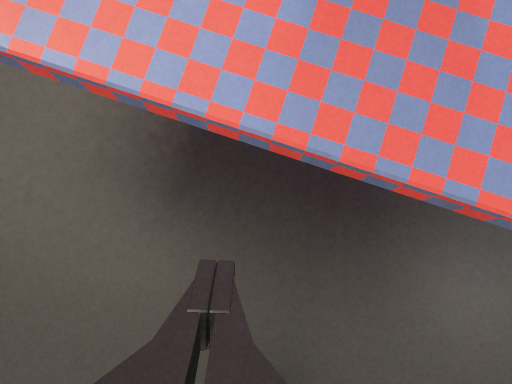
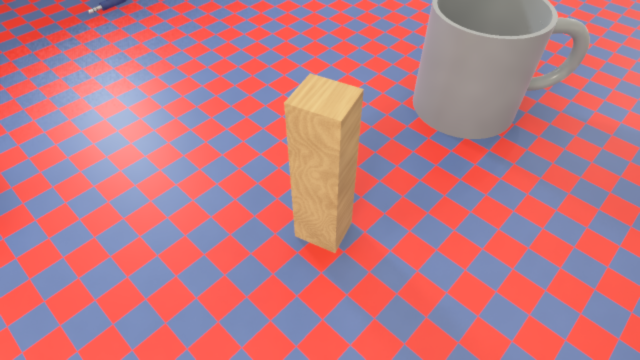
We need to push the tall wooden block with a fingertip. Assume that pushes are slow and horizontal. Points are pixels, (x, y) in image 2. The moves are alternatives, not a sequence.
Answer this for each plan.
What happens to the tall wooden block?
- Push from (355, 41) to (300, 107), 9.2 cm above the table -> It starts to tip over.
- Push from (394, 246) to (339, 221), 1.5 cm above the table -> It slides along with almost no turn.
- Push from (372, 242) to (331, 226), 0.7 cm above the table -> It slides along with almost no turn.
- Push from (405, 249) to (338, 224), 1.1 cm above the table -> It slides along with almost no turn.
